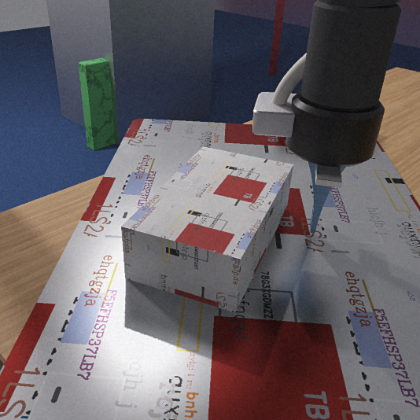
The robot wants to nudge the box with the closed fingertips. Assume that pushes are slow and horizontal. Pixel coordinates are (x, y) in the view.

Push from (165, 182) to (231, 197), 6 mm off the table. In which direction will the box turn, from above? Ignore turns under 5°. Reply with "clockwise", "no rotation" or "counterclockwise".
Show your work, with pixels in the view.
In the view, it goes mostly right.
The center of mass is at (216, 216). Projected to the push's height, it's at (215, 235).
The push's line passes above the center of mass.
Pushing right, above the center of mass, turns it clockwise.
Answer: clockwise
